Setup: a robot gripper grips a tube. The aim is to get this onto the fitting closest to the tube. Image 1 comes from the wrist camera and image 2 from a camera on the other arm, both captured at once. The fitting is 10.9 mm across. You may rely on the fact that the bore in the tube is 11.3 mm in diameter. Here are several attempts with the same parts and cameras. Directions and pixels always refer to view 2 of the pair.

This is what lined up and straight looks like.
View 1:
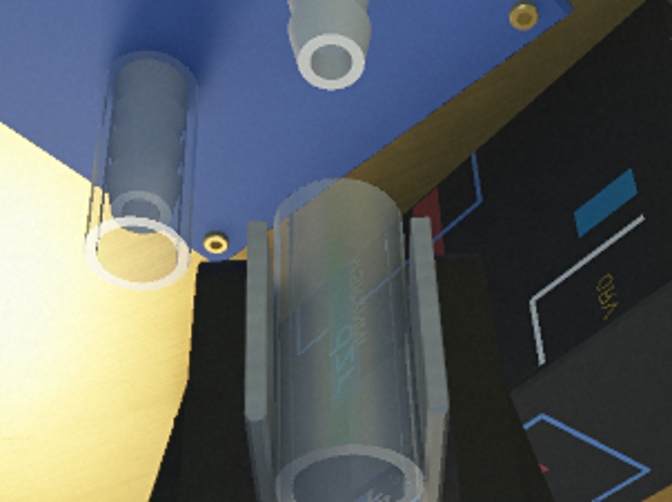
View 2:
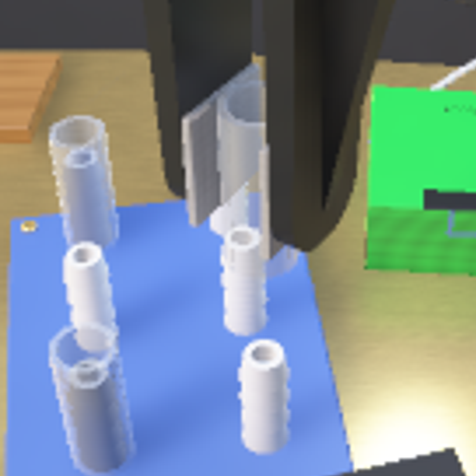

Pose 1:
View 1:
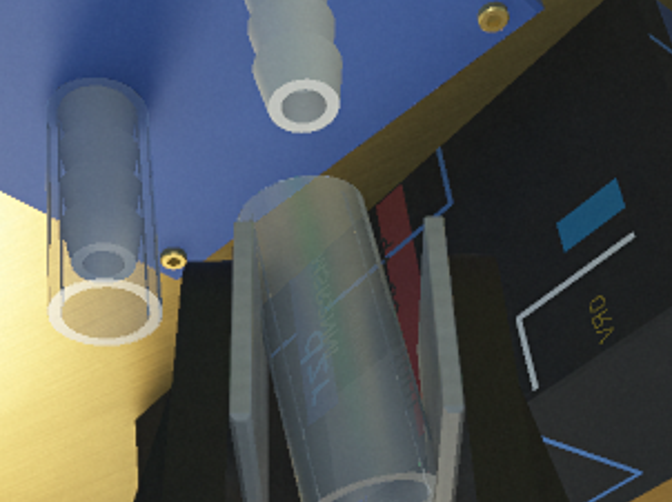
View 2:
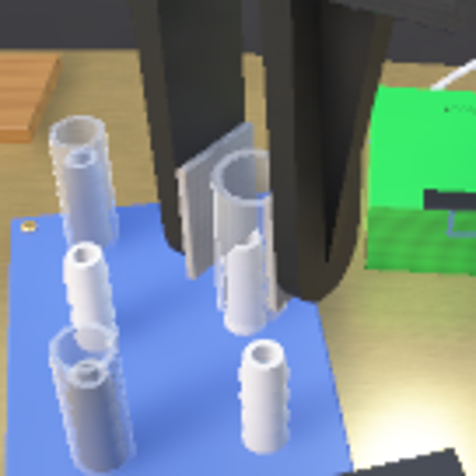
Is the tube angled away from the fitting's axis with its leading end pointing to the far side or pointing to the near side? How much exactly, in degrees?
far side, 8°
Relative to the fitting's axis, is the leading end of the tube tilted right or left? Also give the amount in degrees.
left, 1°
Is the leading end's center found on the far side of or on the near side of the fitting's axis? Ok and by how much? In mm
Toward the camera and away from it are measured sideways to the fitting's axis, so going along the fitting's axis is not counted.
far side, 1.0 mm
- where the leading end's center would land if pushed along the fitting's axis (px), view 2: [253, 351]

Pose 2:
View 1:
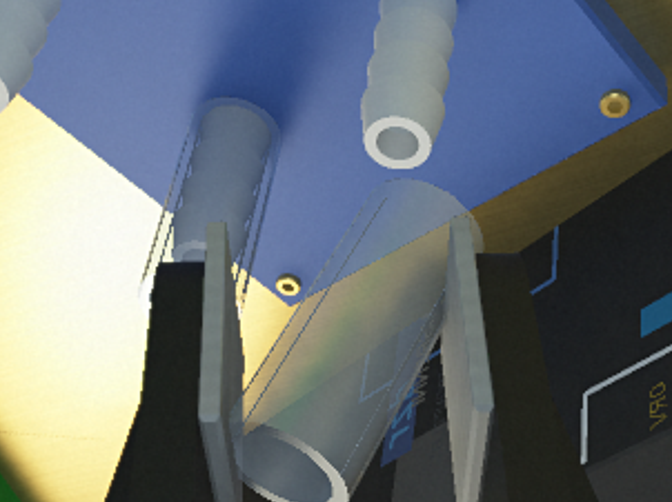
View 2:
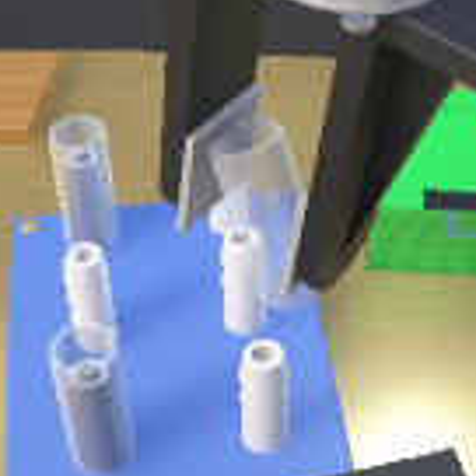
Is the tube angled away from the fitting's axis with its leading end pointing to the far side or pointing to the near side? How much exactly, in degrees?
near side, 9°
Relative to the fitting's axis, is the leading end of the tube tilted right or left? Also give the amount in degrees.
right, 15°
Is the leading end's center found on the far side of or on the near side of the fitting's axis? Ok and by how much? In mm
far side, 0.8 mm
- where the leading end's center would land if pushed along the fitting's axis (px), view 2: [294, 351]
